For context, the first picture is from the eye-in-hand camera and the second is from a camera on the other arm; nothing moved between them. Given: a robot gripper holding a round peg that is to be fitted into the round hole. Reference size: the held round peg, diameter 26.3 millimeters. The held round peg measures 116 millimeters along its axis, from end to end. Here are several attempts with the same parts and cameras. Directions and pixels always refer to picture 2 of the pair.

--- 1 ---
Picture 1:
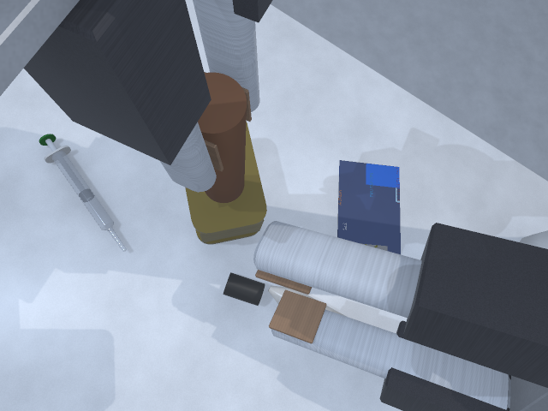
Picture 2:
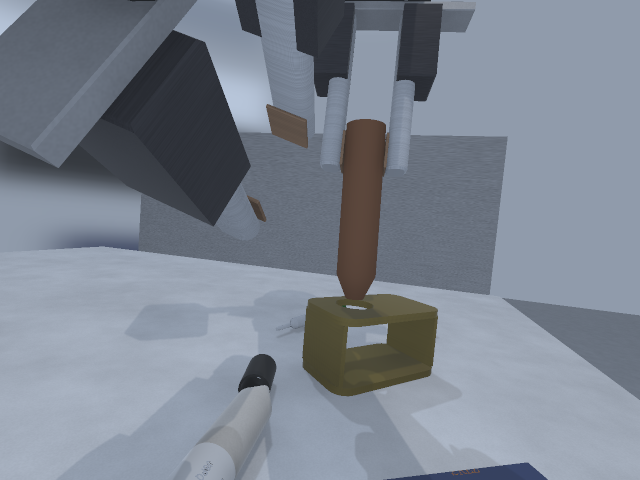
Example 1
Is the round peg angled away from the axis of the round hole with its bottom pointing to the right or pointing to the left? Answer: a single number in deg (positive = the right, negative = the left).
1.3
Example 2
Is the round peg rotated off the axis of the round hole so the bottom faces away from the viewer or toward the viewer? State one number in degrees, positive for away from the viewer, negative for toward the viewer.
-1.7
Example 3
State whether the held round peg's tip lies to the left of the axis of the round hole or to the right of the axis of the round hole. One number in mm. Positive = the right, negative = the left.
-0.4
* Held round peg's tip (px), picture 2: [354, 298]
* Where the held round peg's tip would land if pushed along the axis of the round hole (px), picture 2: [353, 305]
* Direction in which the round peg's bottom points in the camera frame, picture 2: [-0.07, 1.00, 0.02]

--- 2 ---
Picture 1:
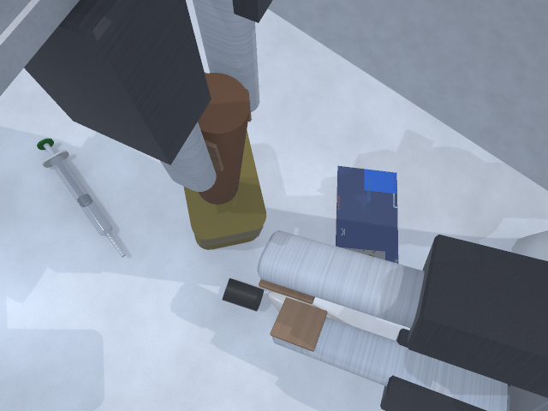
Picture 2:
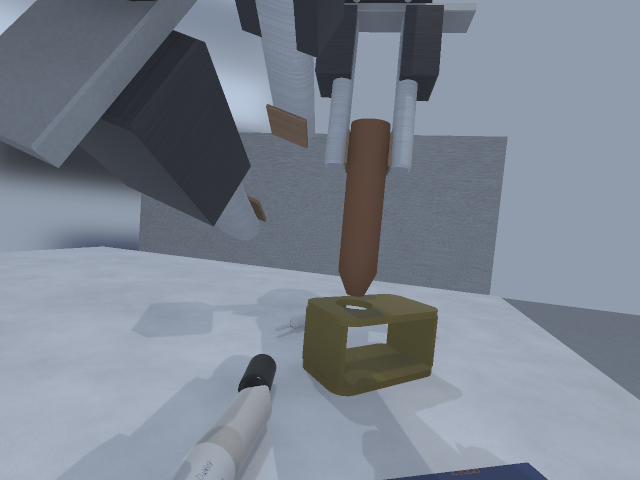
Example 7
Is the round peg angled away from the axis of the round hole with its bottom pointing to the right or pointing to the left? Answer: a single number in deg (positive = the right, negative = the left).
0.0
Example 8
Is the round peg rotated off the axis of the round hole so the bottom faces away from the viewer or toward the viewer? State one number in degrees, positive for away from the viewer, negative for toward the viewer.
0.0
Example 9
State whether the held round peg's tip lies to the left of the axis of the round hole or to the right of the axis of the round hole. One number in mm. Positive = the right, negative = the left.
0.0
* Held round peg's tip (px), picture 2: [355, 294]
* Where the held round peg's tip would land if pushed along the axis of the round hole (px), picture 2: [354, 303]
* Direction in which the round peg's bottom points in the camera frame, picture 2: [-0.08, 0.99, 0.06]

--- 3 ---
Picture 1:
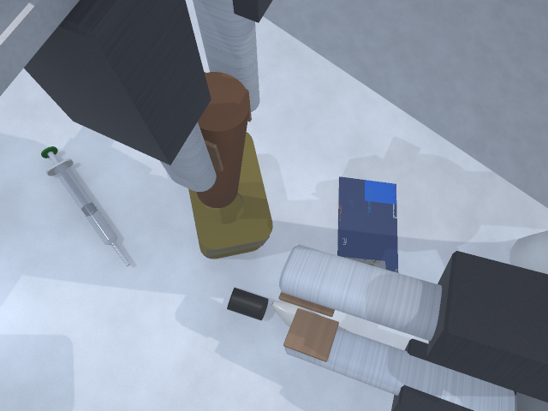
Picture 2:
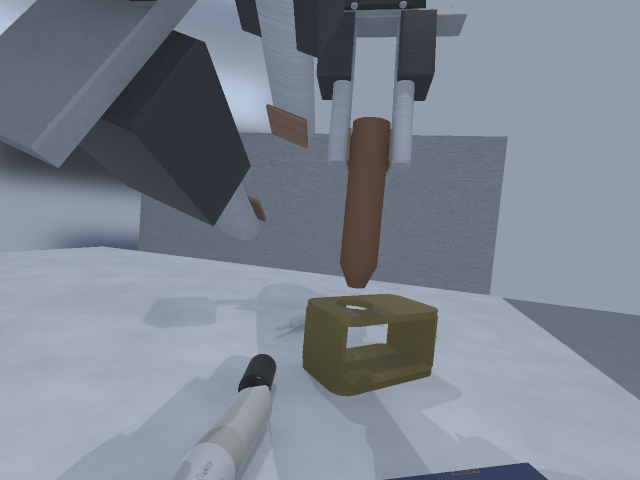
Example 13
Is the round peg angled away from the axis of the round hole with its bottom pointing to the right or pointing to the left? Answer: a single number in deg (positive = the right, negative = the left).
-0.2
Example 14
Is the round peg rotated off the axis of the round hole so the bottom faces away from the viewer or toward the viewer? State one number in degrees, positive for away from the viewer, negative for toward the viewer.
-2.2
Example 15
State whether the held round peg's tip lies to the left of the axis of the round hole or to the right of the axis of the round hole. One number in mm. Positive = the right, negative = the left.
0.2
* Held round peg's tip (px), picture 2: [356, 287]
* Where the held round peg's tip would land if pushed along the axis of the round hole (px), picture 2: [354, 301]
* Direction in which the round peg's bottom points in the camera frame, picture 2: [-0.09, 1.00, 0.02]

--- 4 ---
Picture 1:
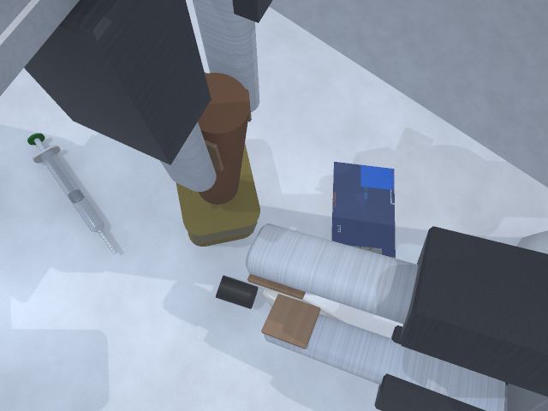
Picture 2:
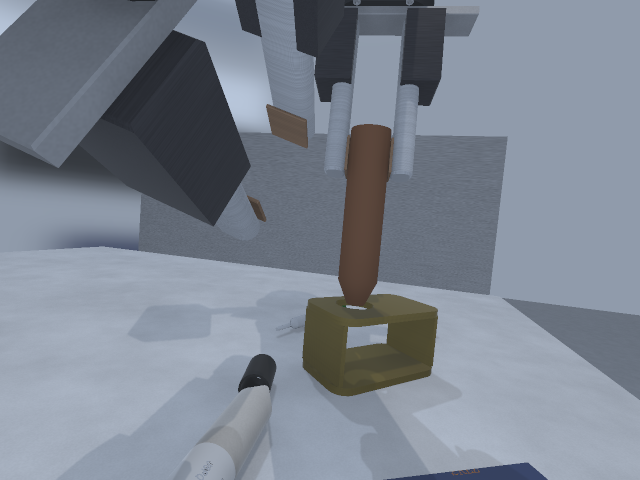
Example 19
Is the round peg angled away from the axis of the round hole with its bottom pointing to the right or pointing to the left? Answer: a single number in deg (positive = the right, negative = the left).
0.0
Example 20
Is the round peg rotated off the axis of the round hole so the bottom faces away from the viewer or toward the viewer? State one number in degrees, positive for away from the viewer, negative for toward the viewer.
0.0
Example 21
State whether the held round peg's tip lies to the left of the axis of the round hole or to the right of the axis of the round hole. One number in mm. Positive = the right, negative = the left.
0.6
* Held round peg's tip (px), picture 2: [355, 303]
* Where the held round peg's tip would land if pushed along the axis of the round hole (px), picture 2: [355, 305]
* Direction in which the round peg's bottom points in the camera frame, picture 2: [-0.08, 0.99, 0.06]

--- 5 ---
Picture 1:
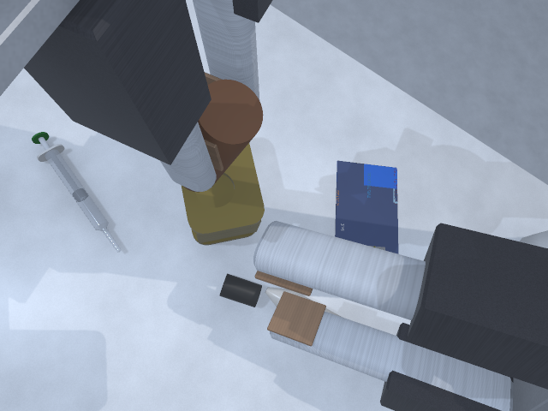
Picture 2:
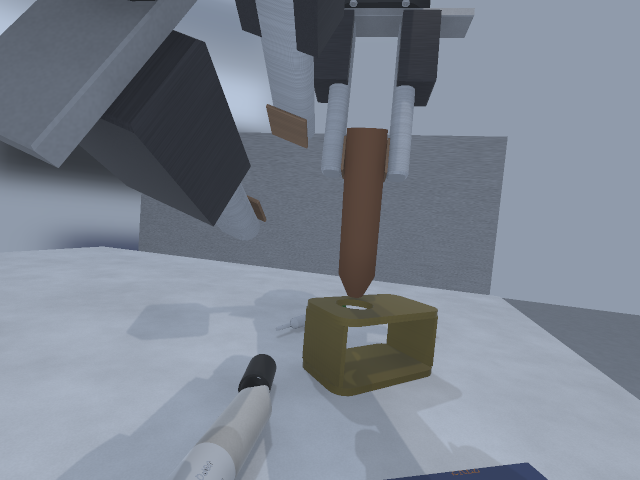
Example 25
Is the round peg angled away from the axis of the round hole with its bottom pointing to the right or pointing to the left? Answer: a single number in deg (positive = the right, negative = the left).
0.9
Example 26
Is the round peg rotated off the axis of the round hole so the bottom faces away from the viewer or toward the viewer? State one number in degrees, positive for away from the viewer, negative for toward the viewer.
12.4
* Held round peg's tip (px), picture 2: [355, 294]
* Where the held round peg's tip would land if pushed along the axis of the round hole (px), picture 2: [354, 299]
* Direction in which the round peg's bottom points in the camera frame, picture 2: [-0.04, 0.96, 0.27]
